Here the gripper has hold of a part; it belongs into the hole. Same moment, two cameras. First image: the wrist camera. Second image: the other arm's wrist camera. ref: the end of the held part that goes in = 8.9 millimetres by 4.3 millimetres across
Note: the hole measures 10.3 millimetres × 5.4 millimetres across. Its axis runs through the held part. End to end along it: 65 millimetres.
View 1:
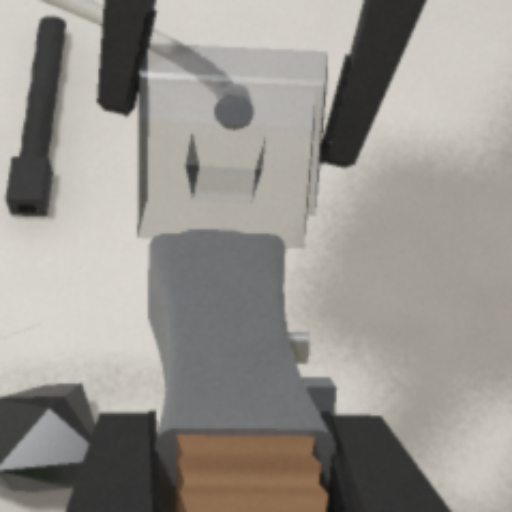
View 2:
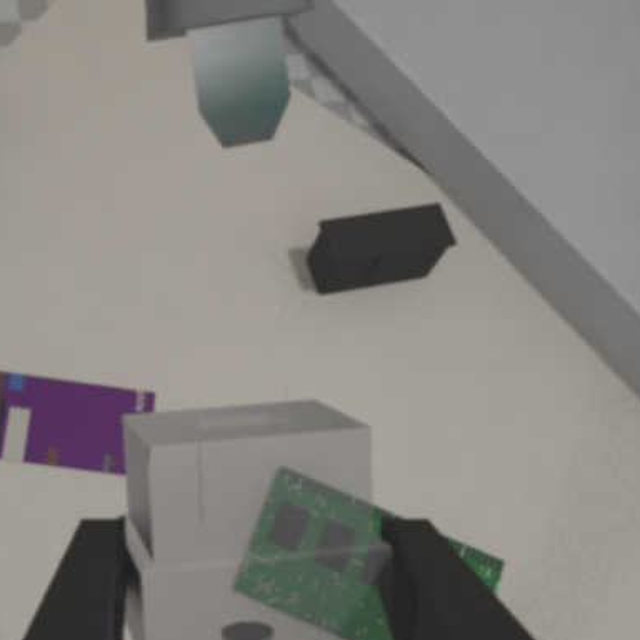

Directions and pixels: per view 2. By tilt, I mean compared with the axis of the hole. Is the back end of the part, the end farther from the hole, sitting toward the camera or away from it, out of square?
Toward the camera

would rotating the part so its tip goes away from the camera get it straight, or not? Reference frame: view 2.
no

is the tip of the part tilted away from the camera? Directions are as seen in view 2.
yes

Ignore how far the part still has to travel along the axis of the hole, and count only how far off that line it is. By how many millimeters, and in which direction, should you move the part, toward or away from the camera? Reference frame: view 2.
7.4 mm away from the camera

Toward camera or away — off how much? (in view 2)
7.4 mm toward the camera.

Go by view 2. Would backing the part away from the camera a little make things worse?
No

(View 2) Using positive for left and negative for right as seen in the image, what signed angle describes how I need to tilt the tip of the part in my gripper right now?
6°

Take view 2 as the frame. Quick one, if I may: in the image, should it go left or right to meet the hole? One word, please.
left

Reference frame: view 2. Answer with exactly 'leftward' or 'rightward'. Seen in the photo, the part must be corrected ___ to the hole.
leftward

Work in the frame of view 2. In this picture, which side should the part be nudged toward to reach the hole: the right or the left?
It should be nudged toward the left.
